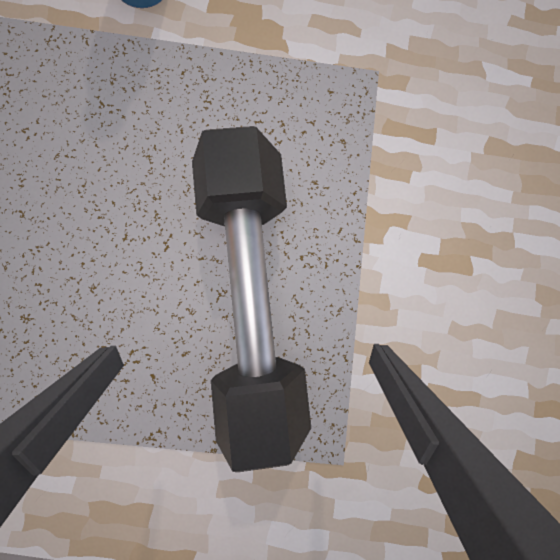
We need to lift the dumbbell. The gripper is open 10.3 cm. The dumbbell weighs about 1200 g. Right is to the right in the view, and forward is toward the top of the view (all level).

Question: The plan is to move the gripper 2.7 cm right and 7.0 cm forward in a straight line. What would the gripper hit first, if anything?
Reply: Nothing
